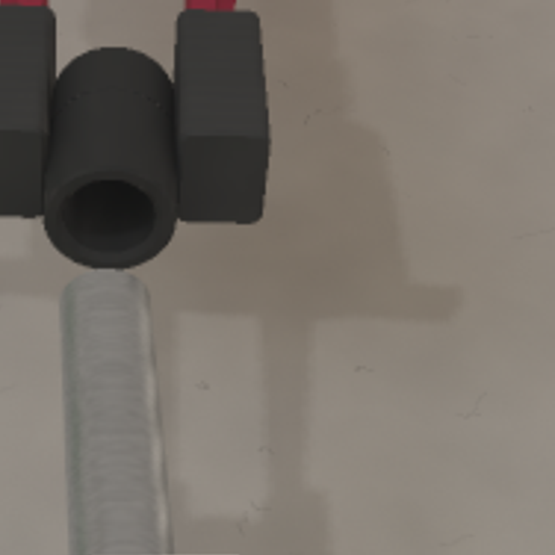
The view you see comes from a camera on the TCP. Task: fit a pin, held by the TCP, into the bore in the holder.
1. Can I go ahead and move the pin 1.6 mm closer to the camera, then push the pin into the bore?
No. Swing the pin's tail end 4° left, pivoting on its tip. Then make that move, and slide it straight in.
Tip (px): (104, 303)
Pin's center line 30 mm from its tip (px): (119, 524)
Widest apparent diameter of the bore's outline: 92 px
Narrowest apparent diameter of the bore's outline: 72 px
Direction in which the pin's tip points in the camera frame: [-0.03, -0.71, 0.70]
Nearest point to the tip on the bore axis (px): (107, 291)
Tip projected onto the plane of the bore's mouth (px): (107, 233)
